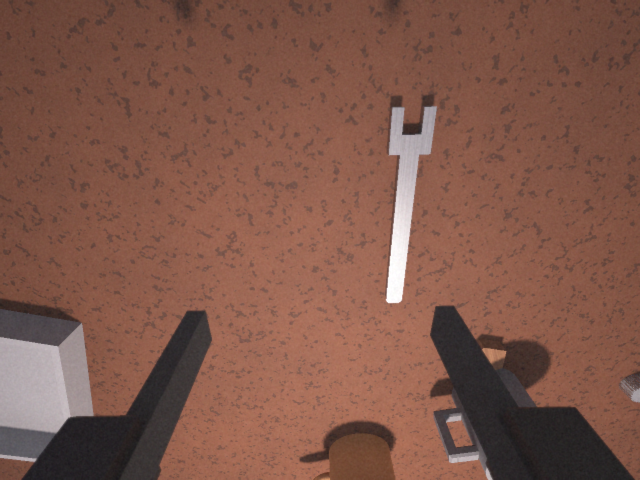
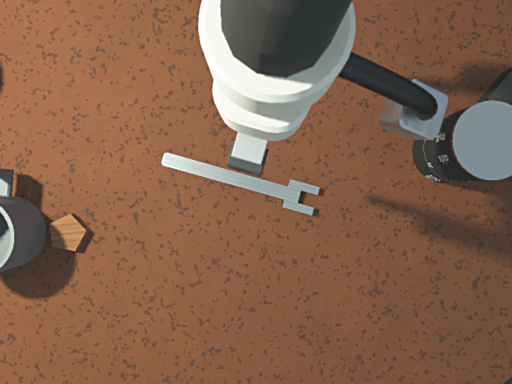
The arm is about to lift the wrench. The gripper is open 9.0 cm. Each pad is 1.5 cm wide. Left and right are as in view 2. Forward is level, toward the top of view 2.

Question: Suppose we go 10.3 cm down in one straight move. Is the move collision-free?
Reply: Yes
